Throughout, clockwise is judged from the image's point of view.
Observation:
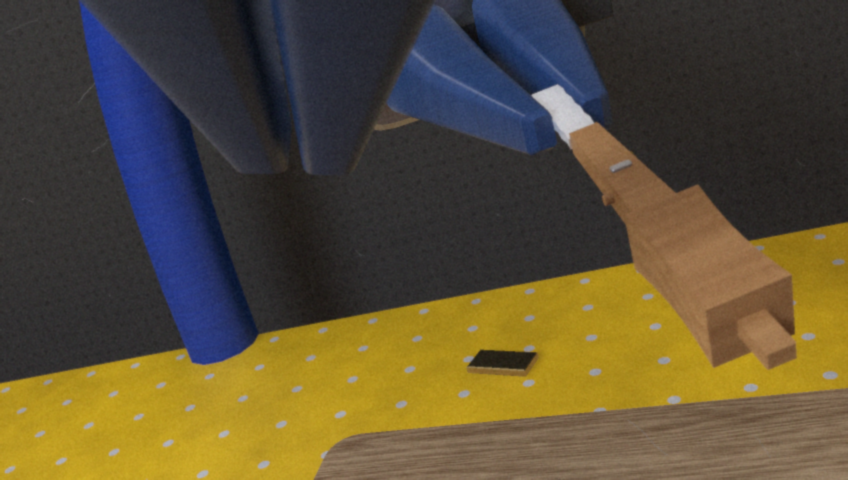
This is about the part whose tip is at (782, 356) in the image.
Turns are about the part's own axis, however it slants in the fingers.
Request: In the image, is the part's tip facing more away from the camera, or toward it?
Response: toward
